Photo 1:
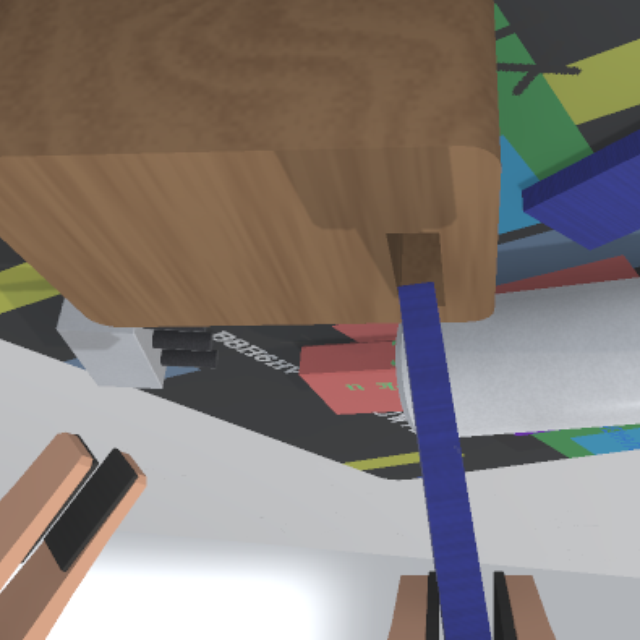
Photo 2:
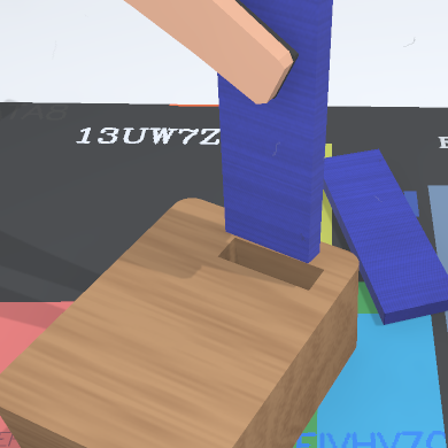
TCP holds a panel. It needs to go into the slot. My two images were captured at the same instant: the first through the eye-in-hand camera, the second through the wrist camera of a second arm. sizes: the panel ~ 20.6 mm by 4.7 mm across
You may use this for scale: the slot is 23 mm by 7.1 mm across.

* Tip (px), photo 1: (417, 316)

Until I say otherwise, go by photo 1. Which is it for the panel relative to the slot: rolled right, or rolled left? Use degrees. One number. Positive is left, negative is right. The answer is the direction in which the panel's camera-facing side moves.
-2

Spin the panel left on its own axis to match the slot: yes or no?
Yes
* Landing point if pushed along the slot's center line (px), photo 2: (274, 264)
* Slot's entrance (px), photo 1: (418, 273)
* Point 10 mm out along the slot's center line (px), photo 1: (417, 336)
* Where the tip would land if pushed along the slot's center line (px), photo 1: (418, 276)
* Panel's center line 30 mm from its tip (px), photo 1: (450, 534)
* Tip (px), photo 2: (272, 242)
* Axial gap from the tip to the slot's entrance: 6 mm

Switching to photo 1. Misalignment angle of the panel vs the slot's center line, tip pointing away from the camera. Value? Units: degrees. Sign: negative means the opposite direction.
+1

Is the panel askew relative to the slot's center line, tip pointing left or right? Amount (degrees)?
Left, 9°
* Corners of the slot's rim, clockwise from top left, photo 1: (385, 233), (439, 232), (445, 306), (400, 306)
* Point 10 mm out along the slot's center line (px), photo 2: (267, 228)

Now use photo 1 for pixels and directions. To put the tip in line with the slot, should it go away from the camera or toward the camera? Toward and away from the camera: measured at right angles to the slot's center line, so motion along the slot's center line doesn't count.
Toward
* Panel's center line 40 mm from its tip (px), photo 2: (272, 54)
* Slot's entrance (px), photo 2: (270, 263)
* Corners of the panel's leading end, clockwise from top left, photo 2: (225, 232), (238, 222), (319, 253), (308, 264)

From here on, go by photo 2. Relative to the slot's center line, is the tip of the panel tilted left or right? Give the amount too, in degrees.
Left, 5°

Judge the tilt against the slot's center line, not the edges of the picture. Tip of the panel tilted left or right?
Left
